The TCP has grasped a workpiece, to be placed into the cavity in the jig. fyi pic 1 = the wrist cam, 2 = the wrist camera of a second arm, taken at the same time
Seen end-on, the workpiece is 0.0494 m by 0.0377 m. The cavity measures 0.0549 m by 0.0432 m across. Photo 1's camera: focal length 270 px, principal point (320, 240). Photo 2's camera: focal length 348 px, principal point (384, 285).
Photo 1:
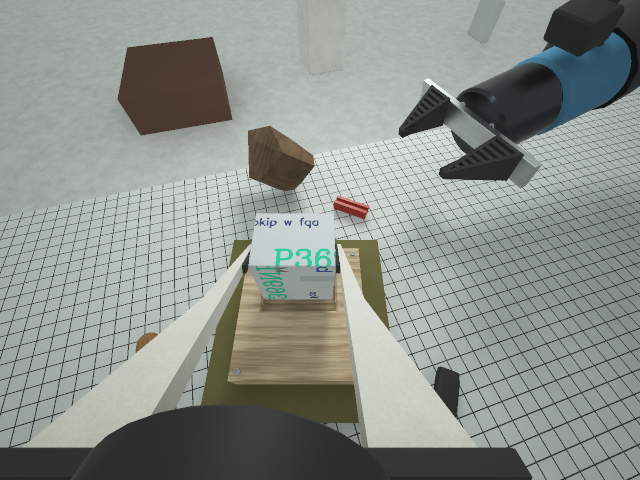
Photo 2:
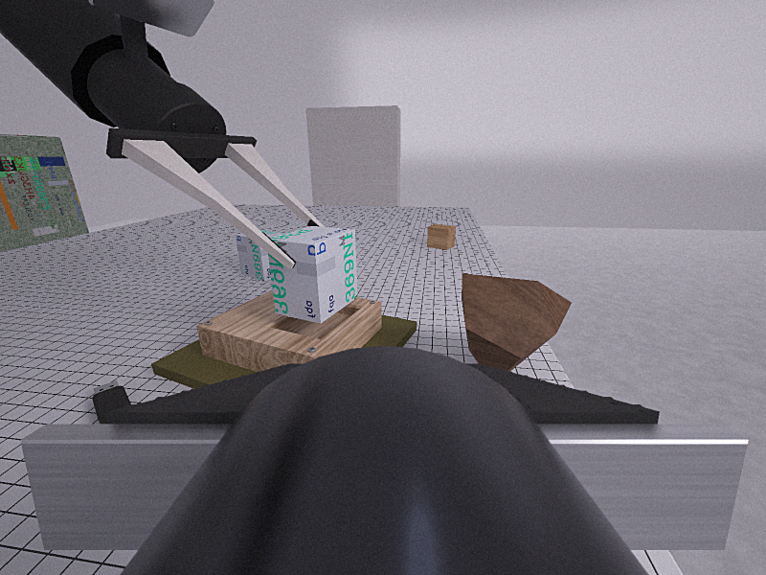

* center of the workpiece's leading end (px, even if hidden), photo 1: (299, 275)
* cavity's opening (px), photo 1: (299, 283)
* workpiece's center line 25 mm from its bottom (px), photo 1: (296, 260)
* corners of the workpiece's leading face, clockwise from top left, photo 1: (269, 254), (330, 254), (331, 298), (264, 298)
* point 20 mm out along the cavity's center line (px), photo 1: (298, 272)
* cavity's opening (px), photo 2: (316, 315)
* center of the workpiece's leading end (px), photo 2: (318, 305)
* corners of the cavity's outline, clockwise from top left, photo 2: (268, 325), (314, 298), (360, 306), (319, 337)
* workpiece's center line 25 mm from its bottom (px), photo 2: (316, 273)
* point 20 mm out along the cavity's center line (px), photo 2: (314, 290)
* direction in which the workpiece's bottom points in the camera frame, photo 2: [0.01, 0.94, 0.35]
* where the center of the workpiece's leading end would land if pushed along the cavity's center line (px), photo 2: (319, 316)
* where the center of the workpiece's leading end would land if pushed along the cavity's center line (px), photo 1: (300, 280)
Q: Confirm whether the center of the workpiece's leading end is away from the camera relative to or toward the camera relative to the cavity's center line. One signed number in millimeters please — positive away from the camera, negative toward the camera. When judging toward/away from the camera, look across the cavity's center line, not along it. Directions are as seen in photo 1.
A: 2
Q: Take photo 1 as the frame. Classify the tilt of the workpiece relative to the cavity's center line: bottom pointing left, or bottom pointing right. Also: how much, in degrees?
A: 0°
